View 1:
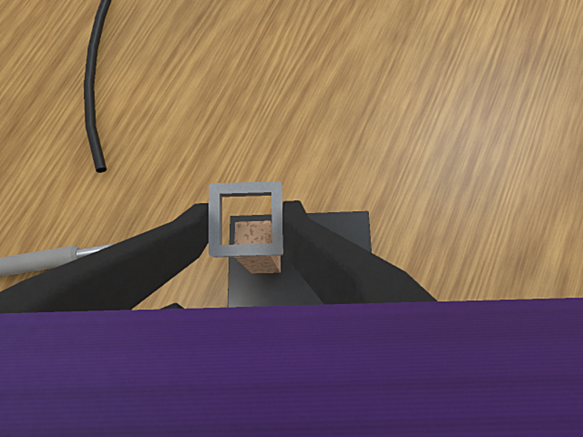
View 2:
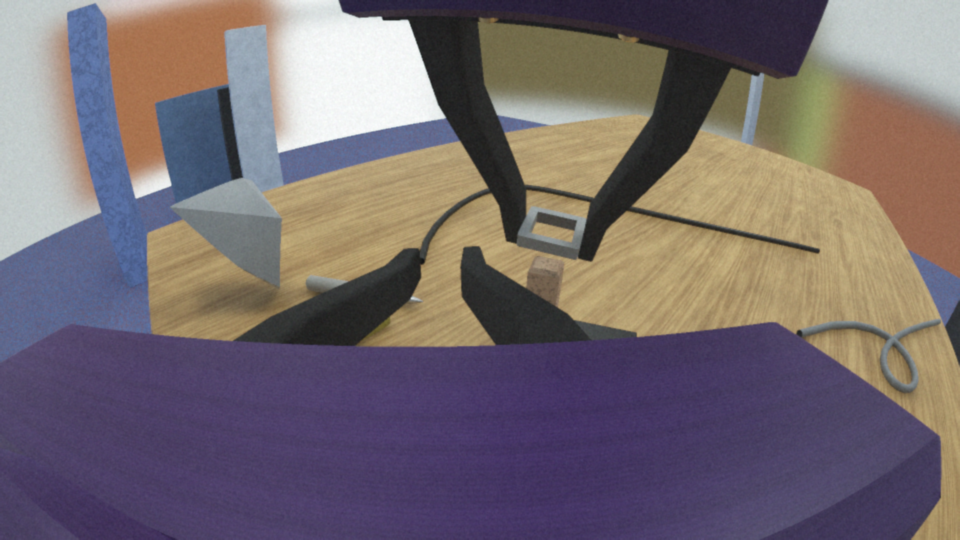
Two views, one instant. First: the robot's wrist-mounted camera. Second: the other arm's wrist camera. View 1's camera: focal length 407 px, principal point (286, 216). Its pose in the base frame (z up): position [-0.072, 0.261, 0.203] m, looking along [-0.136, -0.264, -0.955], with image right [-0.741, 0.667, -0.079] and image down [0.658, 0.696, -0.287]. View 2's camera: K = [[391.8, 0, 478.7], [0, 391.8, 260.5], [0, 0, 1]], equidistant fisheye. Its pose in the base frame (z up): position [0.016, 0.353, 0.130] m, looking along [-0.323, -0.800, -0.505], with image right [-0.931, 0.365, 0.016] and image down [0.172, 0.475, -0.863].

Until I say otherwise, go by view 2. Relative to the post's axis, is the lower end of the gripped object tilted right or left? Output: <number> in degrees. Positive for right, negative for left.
-3
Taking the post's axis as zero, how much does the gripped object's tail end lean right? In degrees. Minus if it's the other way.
+3
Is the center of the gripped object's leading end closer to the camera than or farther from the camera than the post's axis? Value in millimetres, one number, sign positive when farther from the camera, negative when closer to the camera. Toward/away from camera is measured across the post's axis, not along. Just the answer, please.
+3.9
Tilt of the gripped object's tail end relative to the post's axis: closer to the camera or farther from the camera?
closer
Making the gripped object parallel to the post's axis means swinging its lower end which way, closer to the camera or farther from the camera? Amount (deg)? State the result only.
7° closer
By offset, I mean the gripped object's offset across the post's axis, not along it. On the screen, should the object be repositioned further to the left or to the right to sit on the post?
It should be repositioned further to the left.
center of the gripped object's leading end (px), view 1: (247, 220)
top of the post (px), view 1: (251, 237)
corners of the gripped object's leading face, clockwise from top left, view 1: (211, 187), (282, 185), (284, 255), (211, 257)
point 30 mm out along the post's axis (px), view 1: (238, 218)
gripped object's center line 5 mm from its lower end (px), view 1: (246, 218)
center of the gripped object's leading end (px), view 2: (551, 237)
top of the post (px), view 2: (547, 263)
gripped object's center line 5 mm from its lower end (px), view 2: (553, 228)
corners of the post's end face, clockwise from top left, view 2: (538, 255), (560, 260), (556, 271), (532, 267)
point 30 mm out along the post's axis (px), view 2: (553, 208)
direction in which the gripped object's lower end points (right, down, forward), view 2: [-0.04, 0.79, 0.62]
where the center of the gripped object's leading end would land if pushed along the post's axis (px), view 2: (549, 260)
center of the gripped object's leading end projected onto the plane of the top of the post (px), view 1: (252, 229)
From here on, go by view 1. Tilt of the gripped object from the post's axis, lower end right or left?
left
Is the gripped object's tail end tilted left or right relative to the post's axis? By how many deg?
4° right
